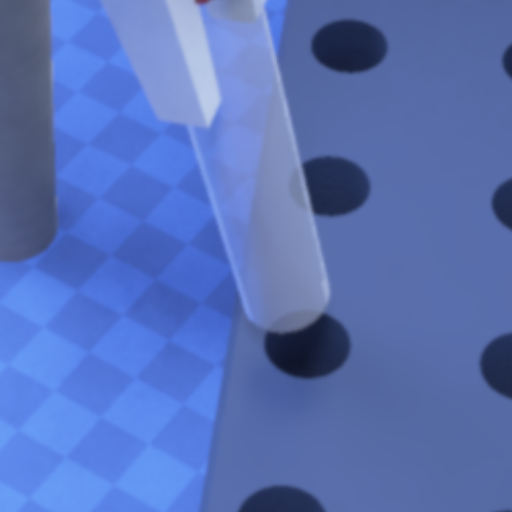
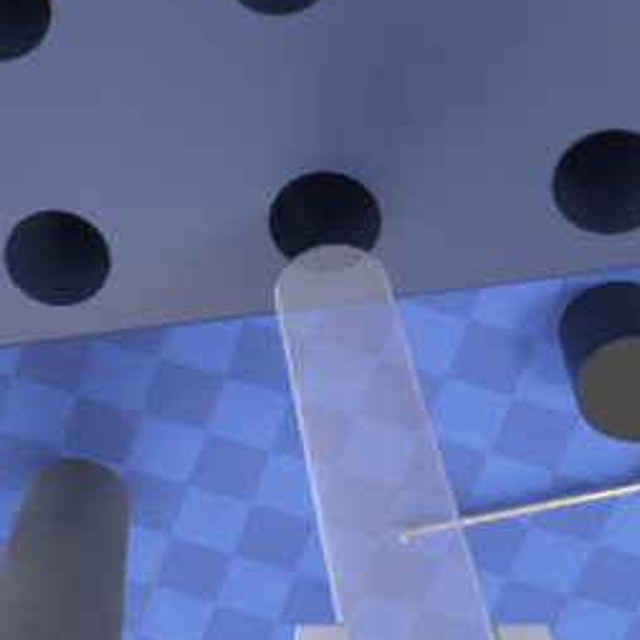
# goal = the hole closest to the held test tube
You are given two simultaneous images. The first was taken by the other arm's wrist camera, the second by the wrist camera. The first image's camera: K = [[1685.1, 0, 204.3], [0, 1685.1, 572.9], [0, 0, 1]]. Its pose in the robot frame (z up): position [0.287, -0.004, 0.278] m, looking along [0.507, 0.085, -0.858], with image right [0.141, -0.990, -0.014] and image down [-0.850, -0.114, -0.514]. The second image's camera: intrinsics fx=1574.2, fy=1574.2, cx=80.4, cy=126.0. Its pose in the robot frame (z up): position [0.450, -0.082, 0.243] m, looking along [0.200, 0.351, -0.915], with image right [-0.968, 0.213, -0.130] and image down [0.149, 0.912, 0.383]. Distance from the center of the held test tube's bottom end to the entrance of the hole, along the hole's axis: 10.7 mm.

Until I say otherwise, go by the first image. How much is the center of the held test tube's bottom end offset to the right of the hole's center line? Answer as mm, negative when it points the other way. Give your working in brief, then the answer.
Leading end at [287, 299], hole at [307, 344]
Gap along the axis ≈ 10.7 mm
Pushed straight in, it lands at [285, 341]
Its miss has a component of 21.9 px to the left
Scale that way ≈ 6.06 px/mm
Offset = 21.9 / 6.06 = 3.6 mm
=> -3.6
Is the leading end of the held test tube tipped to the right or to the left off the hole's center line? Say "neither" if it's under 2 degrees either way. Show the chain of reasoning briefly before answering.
Leading end at [287, 299]
50 mm back along its center line: [228, 84]
If it were straight, that would be at [297, 56]
The difference has a component of 67.5 px to the left
At about 7.46 px/mm, that's 67.5 / 7.46 = 9.0 mm
Its back end leans asin(9.0 / 50) = 10° that way, so its leading end points to the right
=> right
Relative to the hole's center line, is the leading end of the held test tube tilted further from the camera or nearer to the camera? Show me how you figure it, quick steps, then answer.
Leading end at [287, 299]
50 mm back along its center line: [228, 84]
If it were straight, that would be at [297, 56]
The difference has a component of 24.4 px nearer to the camera
At about 5.27 px/mm, that's 24.4 / 5.27 = 4.6 mm
Its back end leans asin(4.6 / 50) = 5° that way, so its leading end points further from the camera
=> further
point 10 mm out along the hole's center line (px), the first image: [309, 304]
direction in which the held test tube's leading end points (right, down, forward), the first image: [0.20, 0.43, 0.88]
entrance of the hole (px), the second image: [324, 222]
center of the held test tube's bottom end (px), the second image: [330, 286]
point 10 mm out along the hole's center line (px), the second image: [325, 257]
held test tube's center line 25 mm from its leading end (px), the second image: [364, 424]
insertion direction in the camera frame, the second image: [0.13, -0.38, 0.91]
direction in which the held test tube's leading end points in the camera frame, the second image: [-0.01, -0.52, 0.86]
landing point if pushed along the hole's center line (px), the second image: [329, 247]
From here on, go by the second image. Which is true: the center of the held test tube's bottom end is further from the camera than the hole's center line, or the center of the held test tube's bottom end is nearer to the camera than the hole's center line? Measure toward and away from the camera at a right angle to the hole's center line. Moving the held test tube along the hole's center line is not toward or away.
further
